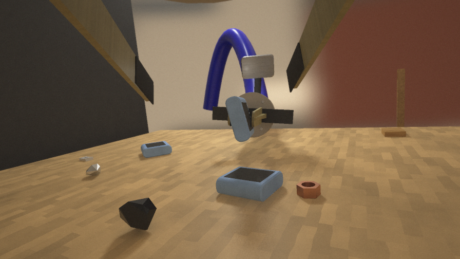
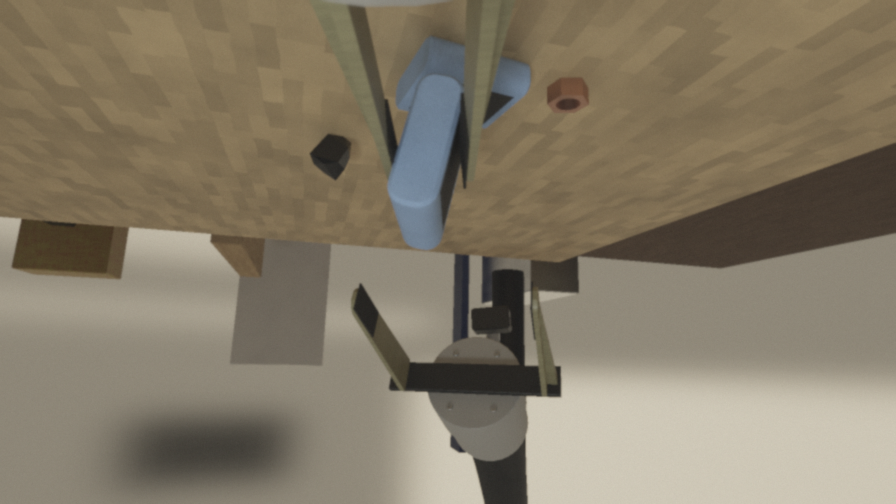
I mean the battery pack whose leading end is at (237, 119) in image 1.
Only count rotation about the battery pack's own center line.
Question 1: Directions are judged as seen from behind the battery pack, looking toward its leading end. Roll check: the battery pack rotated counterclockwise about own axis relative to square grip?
No
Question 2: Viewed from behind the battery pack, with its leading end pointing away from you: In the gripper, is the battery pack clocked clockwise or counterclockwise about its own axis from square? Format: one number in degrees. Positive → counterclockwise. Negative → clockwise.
-19
